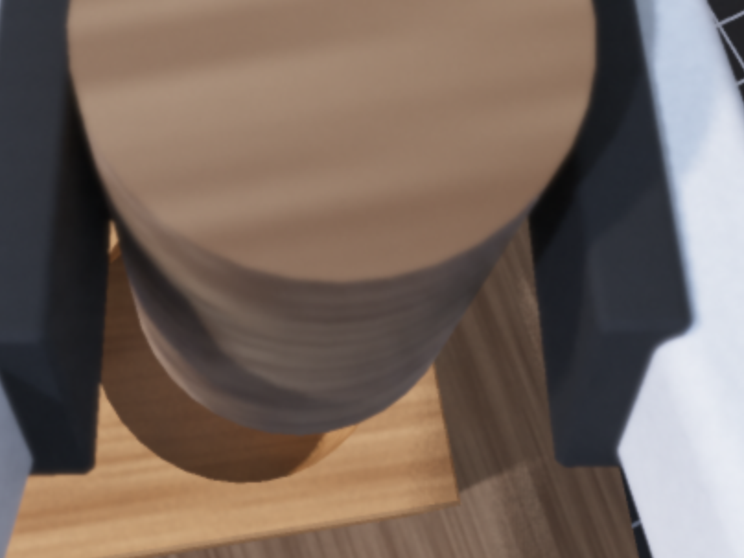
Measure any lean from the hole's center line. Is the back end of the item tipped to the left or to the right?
left
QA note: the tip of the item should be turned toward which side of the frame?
Left
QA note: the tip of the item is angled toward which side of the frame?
Right
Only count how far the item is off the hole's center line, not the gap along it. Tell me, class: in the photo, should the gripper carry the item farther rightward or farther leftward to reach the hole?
It should carry it farther rightward.
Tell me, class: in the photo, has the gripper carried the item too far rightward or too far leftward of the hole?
It has carried it too far leftward.
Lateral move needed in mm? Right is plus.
1.8 mm
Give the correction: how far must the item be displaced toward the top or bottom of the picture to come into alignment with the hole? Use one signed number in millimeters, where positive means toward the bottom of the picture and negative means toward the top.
-1.2 mm
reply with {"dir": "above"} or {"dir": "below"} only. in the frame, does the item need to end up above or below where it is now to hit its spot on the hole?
{"dir": "above"}
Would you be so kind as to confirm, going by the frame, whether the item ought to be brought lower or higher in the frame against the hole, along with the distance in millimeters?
Higher, 1.2 mm
